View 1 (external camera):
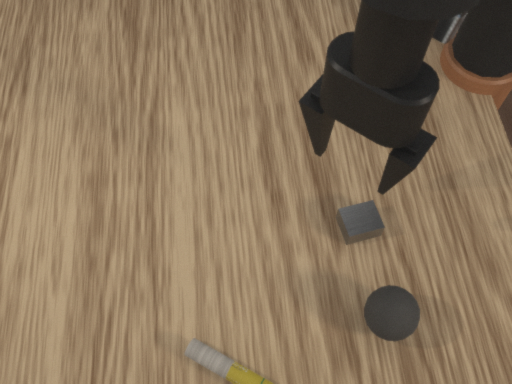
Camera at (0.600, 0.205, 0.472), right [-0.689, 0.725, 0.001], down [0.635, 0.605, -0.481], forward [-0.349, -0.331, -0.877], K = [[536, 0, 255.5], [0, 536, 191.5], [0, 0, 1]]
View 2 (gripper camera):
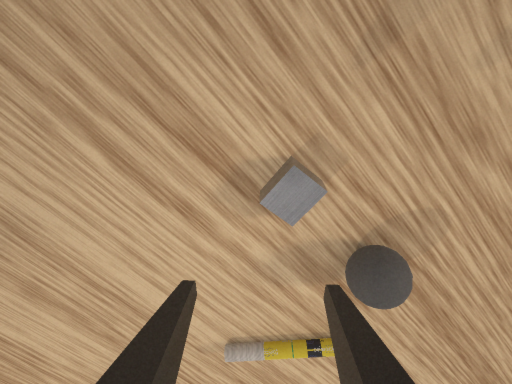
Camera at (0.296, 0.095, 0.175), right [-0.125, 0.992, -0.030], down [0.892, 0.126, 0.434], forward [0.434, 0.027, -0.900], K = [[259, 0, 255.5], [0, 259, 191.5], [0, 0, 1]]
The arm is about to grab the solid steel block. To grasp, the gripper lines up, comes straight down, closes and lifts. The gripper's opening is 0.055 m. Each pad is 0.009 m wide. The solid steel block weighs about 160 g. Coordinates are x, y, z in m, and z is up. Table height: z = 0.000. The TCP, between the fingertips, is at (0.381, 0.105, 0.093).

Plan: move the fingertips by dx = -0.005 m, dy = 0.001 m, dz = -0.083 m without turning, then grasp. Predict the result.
A finger hits the solid steel block on the way in.

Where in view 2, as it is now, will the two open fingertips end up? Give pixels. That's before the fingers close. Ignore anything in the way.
(225, 192) and (302, 194)

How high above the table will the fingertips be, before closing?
0.010 m
